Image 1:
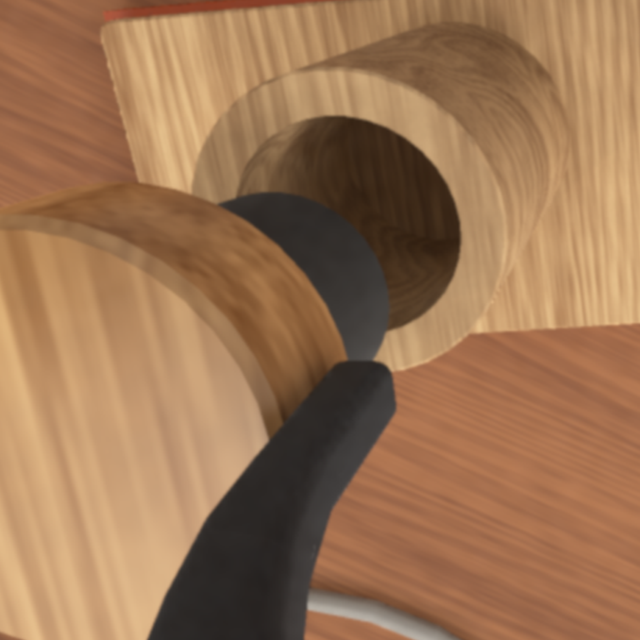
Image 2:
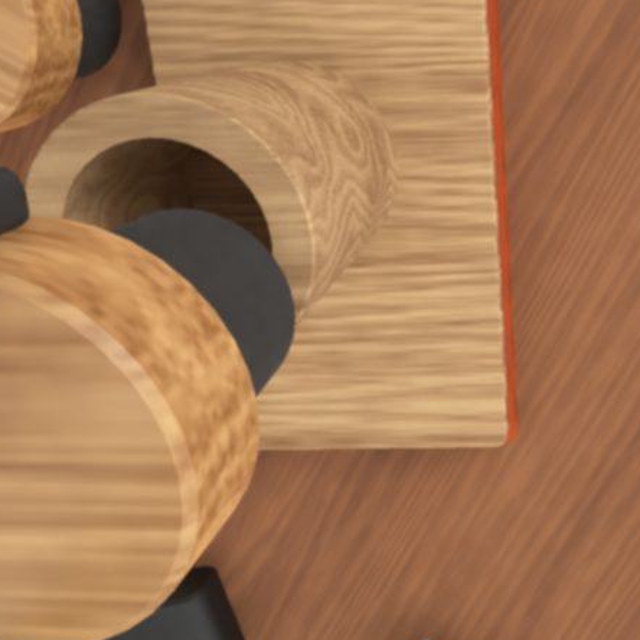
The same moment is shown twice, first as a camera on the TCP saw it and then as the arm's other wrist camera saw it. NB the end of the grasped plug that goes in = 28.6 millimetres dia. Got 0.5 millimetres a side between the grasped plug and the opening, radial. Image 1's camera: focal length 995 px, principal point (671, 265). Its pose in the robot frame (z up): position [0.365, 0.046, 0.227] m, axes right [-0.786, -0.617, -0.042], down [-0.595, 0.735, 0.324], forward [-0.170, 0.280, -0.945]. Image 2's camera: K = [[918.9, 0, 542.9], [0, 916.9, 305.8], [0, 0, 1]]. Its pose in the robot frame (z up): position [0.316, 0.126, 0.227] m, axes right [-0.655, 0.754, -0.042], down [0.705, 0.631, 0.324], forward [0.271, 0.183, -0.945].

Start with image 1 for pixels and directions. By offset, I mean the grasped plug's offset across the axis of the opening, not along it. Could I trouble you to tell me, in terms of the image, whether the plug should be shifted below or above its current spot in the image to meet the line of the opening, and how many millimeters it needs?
Above, 6.7 mm
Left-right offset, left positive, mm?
6.2 mm
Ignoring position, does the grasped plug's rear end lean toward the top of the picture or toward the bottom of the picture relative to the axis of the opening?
Up
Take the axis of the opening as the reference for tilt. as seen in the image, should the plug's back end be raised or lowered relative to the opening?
it should be lowered.
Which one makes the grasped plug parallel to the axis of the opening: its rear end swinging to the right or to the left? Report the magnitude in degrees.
Right, 2°
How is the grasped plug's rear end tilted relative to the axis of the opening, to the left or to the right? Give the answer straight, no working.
Left
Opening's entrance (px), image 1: (347, 229)
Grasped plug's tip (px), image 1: (283, 297)
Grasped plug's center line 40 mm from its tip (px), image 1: (75, 436)
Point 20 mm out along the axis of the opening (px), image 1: (284, 281)
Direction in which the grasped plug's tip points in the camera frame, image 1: [0.07, -0.27, 0.96]
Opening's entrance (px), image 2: (167, 244)
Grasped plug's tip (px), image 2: (197, 306)
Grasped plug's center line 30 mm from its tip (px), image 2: (64, 408)
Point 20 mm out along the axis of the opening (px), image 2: (94, 288)
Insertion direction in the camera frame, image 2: [0.04, -0.32, 0.94]
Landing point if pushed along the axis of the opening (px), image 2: (218, 289)
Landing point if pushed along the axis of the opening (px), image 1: (306, 277)
